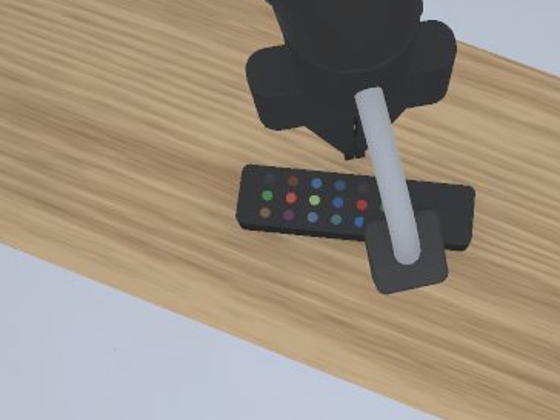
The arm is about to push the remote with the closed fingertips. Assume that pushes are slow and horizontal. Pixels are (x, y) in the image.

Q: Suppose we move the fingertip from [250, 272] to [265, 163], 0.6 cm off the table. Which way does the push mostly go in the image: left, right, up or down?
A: up

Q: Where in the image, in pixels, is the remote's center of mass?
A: [355, 207]

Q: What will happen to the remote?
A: It slides, and turns clockwise by about 30° (seen from above).
